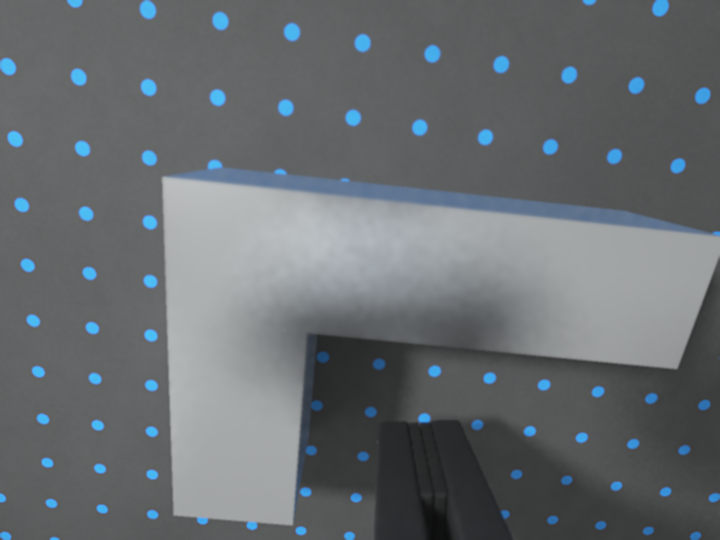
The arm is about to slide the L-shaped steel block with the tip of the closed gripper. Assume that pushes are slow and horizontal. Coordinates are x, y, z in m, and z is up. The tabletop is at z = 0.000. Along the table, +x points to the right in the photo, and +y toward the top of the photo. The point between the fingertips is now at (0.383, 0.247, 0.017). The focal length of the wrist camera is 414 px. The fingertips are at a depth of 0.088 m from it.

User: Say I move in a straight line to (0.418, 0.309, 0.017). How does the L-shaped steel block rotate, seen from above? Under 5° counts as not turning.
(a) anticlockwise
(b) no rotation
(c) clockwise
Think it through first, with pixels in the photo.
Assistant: The push goes from (419, 459) to (641, 160).
In the photo, it goes mostly up.
The center of mass is at (365, 303). Projected to the push's height, it's at (365, 311).
The push's line passes right of the center of mass.
Pushing up, right of the center of mass, turns it counterclockwise.
Answer: a
